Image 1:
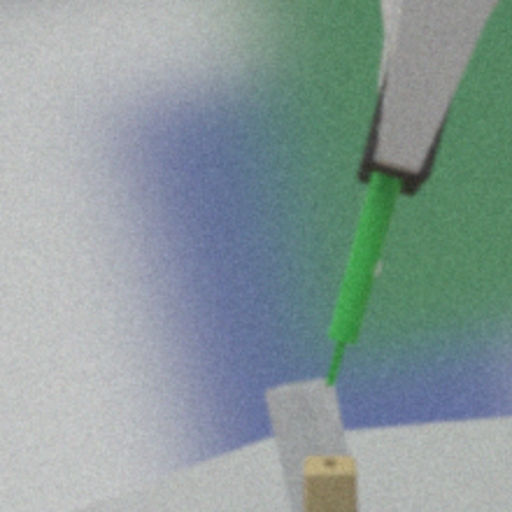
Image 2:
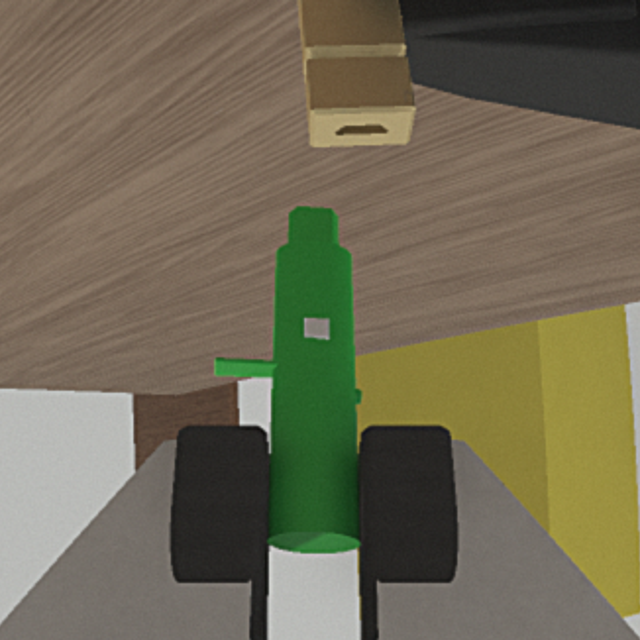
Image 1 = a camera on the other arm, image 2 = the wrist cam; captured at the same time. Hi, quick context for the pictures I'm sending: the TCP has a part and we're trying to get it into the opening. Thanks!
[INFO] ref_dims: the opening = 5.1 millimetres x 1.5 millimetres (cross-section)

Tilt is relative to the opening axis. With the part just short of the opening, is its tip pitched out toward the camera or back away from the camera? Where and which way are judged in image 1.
Out toward the camera

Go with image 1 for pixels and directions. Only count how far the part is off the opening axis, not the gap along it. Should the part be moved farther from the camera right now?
No

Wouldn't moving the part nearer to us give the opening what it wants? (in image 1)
Yes

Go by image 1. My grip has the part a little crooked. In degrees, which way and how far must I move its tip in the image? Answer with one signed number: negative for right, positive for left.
-16°

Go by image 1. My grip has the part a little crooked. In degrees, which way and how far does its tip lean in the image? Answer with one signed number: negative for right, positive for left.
16°

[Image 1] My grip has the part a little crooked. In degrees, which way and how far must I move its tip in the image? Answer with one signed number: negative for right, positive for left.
-16°
